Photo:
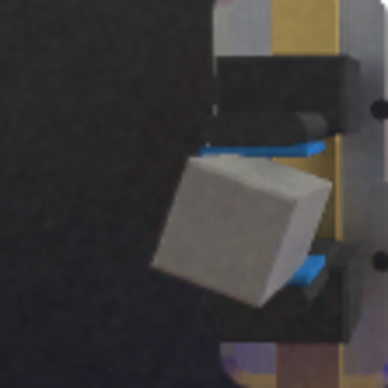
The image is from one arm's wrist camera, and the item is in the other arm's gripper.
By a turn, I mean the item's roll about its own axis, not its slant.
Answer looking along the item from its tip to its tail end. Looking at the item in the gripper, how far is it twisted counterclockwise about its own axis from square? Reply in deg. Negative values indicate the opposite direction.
-20
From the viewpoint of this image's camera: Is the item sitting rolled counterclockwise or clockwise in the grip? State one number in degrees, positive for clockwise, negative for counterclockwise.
20
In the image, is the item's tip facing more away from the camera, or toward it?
toward
